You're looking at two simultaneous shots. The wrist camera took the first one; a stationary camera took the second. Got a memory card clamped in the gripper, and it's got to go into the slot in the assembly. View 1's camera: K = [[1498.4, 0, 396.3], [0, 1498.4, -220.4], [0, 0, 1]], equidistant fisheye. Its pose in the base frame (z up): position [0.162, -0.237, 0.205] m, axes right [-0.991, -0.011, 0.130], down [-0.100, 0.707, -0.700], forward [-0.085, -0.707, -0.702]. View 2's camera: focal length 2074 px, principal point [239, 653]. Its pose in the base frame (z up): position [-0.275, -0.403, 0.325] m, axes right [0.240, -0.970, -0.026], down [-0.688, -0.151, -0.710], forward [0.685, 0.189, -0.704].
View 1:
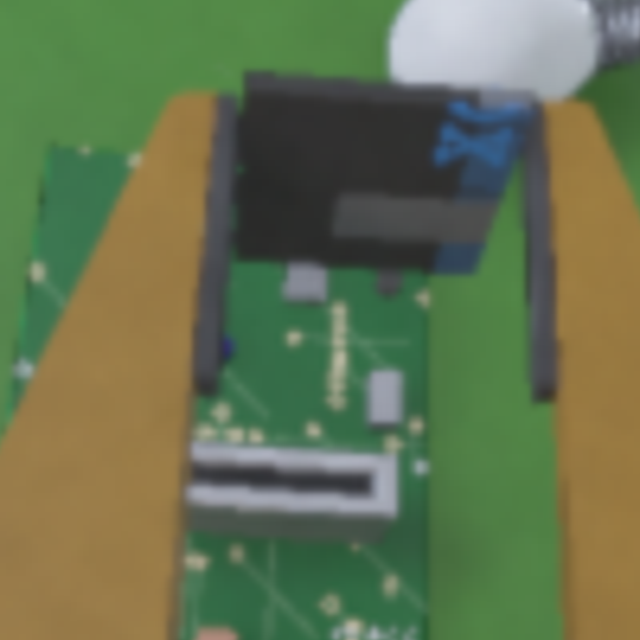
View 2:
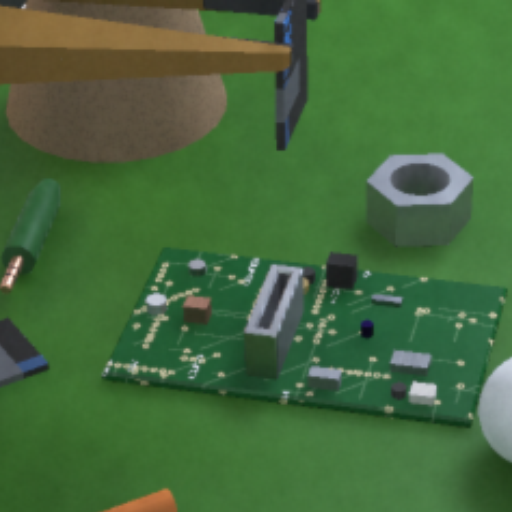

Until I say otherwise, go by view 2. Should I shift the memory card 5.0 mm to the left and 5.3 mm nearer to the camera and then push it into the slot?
No. That move goes the wrong way. Shift the memory card 5.0 mm to the left and 5.3 mm further from the camera. Then push it straight in.
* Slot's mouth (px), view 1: [278, 477]
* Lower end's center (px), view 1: [354, 261]
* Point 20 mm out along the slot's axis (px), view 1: [289, 426]
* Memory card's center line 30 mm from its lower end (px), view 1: [387, 102]
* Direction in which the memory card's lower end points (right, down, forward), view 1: [-0.11, 0.70, 0.71]
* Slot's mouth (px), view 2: [273, 298]
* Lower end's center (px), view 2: [292, 125]
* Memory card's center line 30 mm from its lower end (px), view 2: [291, 6]
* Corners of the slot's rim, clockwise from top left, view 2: [279, 270], [290, 272], [268, 327], [256, 326]
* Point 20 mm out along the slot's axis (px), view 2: [272, 232]
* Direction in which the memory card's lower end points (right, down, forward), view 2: [0.02, 0.72, 0.69]
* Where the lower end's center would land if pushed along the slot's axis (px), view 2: [293, 310]
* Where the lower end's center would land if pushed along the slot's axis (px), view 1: [311, 436]
